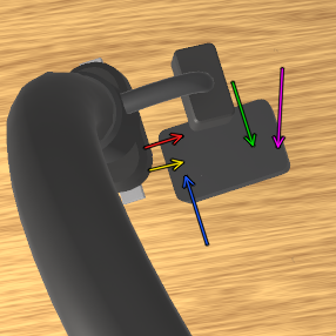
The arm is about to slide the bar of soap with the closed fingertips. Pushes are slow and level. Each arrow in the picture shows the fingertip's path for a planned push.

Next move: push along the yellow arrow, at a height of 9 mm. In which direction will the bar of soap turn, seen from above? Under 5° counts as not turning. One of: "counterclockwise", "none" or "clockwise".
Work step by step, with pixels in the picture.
The push goes from (149, 170) to (182, 162).
In the picture, it goes mostly right.
The center of mass is at (225, 152).
The push's line passes through the center of mass.
Pushing right, through the center of mass, slides it with almost no turn.
Answer: none
